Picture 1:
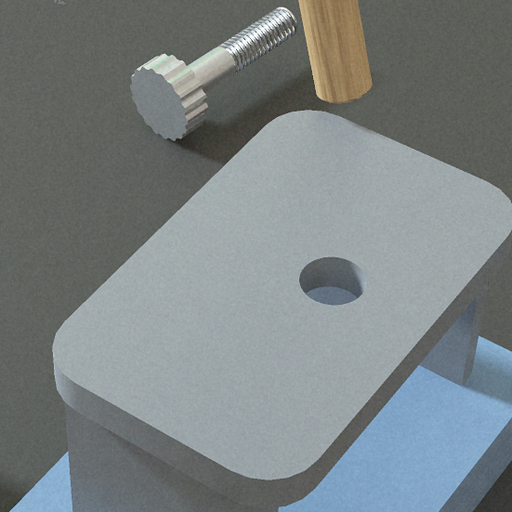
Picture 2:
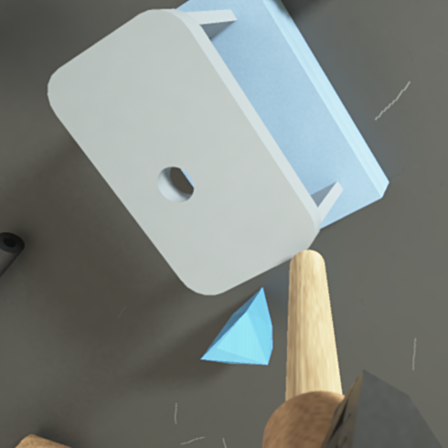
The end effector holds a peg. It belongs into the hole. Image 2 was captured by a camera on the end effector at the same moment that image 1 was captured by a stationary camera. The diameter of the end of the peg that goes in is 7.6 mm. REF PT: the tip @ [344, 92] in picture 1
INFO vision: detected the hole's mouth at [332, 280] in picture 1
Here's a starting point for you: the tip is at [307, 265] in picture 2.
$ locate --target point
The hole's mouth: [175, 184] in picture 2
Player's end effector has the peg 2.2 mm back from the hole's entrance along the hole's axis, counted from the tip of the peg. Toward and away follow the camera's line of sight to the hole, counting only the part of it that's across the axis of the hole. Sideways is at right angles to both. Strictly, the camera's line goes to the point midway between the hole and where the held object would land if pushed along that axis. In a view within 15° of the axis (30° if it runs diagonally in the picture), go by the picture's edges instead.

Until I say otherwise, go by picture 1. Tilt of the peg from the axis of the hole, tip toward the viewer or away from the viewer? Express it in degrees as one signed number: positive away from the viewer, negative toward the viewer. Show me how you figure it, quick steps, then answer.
If it were straight, the peg would be seen about 50° from end-on
It's seen about 63° from end-on
Its tail end leans 63 - 50 = 13° away from the viewer, so its tip points toward the viewer
Answer: -13

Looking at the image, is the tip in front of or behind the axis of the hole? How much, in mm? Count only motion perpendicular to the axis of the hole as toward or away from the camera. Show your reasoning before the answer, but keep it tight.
Picture 1: tip at [344, 92], hole at [332, 280]
Picture 2: tip at [307, 265], hole at [175, 184]
Let g be the gap along the axis, d the offset away from picture 1's camera, and s the offset to the right in picture 1
s ≈ -0.7 mm
In picture 1 it looks 25.9 mm out along the axis: 0.69 g + 0.72 d = 25.9
In picture 2 it looks -11.7 mm out along the axis: 0.56 g - 0.37 d + 0.74 s = -11.7
Solving: g = 2.3 mm, d = 33.7 mm
Answer: behind, 33.7 mm

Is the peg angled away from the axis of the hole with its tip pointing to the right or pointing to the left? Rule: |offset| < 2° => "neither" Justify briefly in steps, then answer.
Tip at [344, 92]
10 mm back along its center line: [332, 26]
If it were straight, that would be at [350, 33]
The difference has a component of 18.0 px to the left
At about 7.57 px/mm, that's 18.0 / 7.57 = 2.4 mm
Its tail end leans asin(2.4 / 10) = 14° that way, so its tip points to the right
Answer: right
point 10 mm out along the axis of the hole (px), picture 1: [338, 223]
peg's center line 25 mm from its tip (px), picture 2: [309, 314]
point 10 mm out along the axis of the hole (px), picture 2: [151, 200]
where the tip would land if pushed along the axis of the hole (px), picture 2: [309, 260]
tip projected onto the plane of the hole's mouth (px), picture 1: [343, 104]
